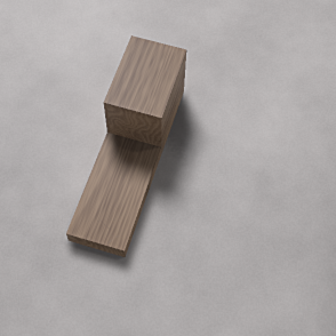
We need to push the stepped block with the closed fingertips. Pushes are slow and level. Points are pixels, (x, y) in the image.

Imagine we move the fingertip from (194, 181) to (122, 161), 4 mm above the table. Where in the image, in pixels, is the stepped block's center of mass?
(138, 120)

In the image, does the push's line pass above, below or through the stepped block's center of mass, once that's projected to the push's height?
Below it

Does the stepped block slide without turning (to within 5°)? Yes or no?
No
